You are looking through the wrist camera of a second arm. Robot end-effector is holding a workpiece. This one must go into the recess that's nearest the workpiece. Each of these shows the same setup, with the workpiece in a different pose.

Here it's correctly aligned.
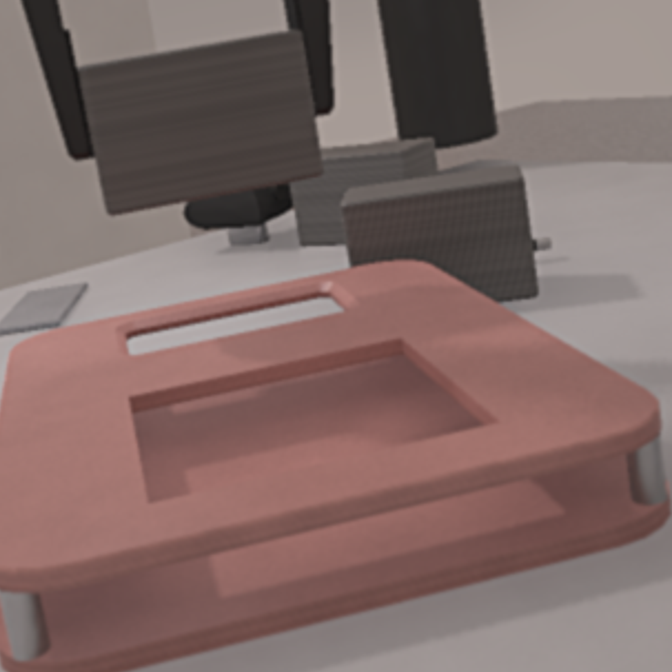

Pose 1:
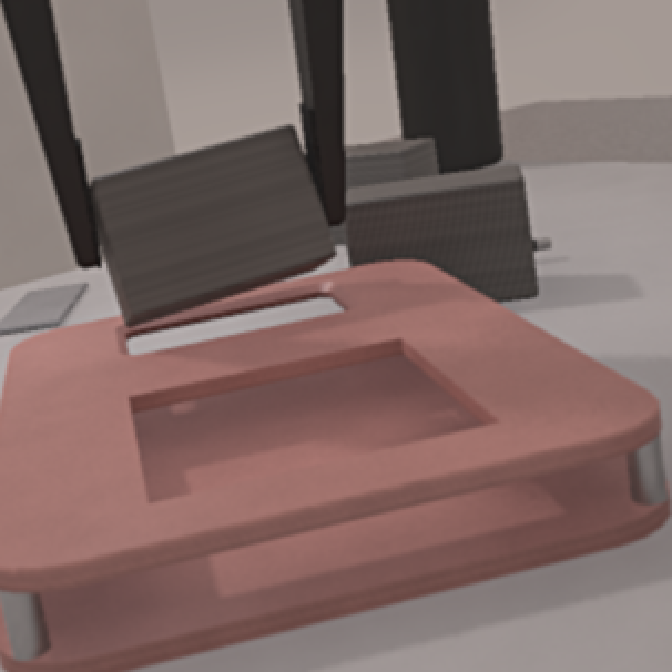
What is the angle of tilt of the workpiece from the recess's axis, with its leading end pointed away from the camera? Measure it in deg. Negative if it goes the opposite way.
-17
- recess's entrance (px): (234, 316)
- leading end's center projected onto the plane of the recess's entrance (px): (234, 316)

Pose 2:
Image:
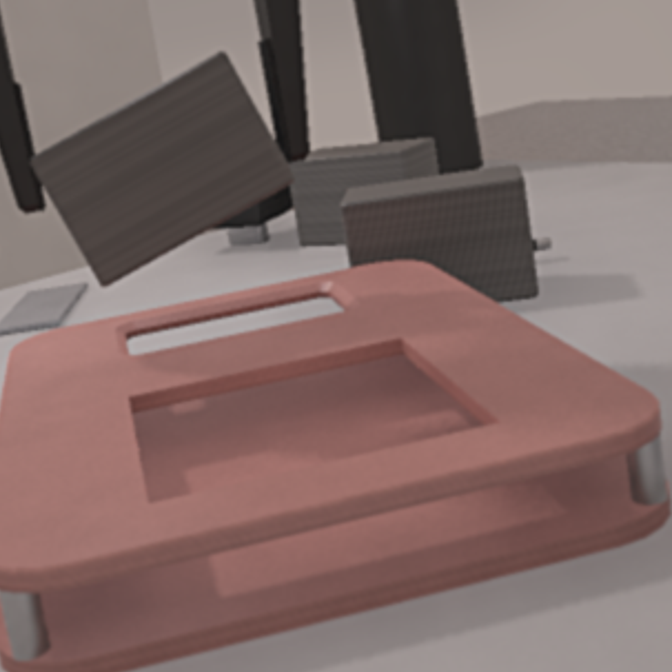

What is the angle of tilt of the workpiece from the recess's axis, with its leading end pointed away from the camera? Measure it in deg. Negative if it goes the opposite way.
-7
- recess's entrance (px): (234, 316)
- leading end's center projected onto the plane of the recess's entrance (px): (217, 321)

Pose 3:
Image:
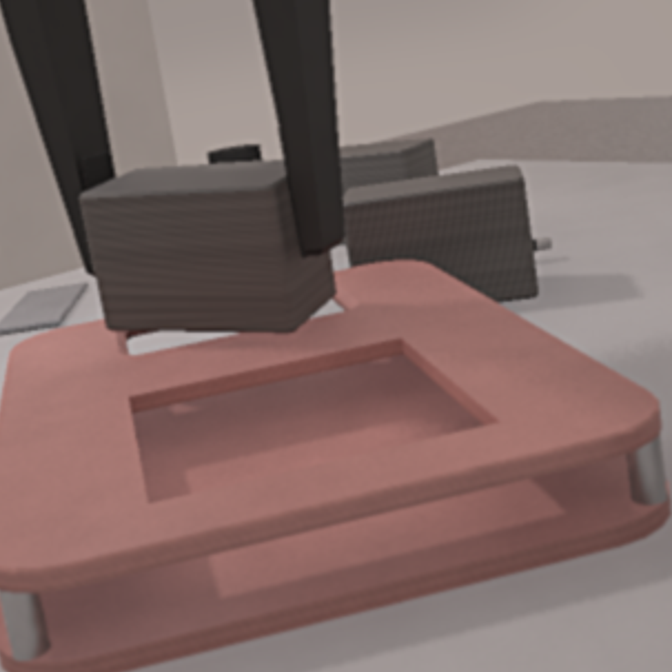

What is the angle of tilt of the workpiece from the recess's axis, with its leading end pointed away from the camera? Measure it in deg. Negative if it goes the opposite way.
4
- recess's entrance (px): (234, 316)
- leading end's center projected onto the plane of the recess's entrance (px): (223, 322)

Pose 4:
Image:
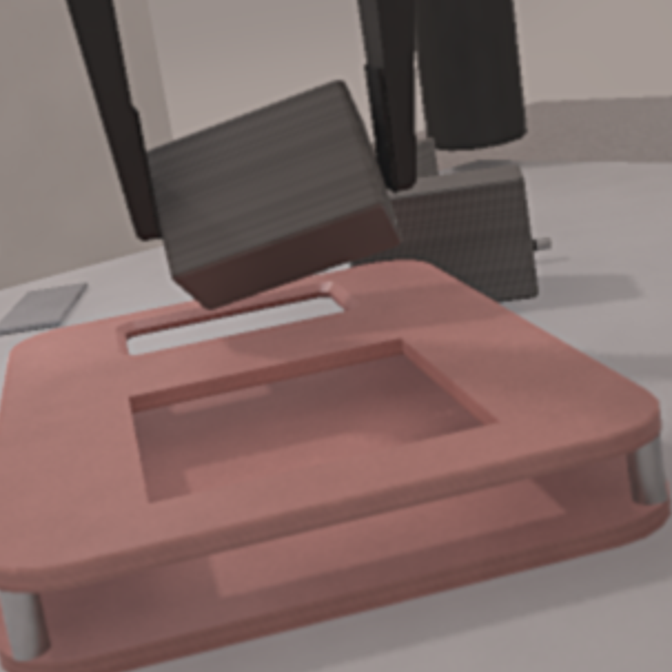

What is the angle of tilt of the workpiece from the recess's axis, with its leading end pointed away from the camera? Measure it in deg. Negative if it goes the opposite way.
-34
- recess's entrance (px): (234, 316)
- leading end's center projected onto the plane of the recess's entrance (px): (300, 318)

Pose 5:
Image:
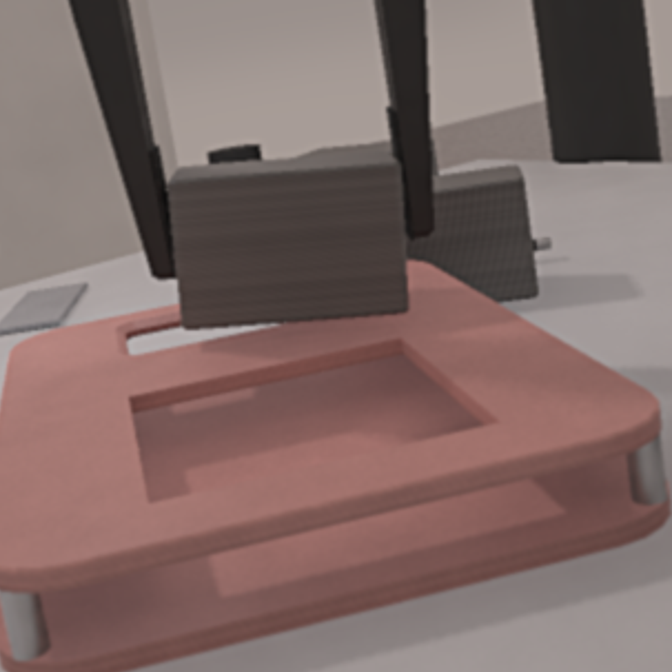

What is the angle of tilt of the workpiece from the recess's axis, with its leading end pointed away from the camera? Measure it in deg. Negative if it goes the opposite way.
0
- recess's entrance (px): (234, 316)
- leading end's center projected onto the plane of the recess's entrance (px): (296, 319)

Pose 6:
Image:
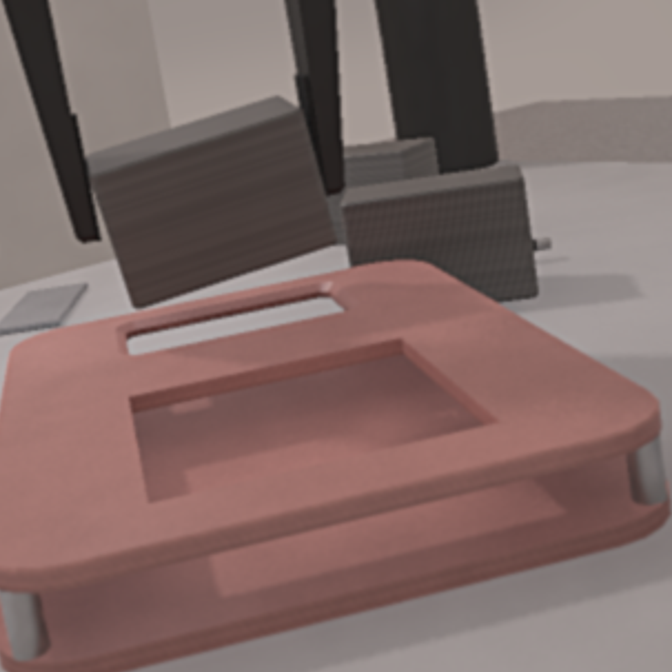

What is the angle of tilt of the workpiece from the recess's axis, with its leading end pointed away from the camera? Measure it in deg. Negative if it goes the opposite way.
6
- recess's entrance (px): (234, 316)
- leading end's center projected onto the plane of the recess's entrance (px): (238, 311)

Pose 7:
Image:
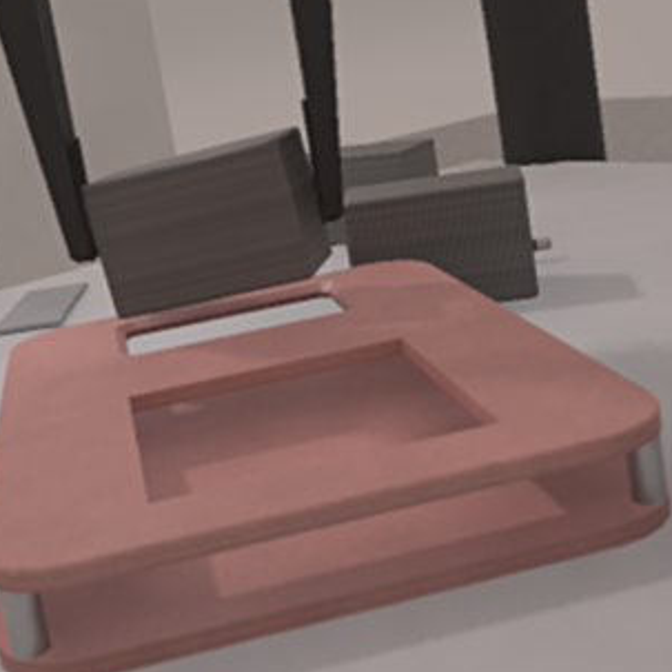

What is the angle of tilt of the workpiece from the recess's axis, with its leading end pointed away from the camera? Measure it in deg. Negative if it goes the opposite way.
-2
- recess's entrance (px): (234, 316)
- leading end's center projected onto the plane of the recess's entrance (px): (231, 309)
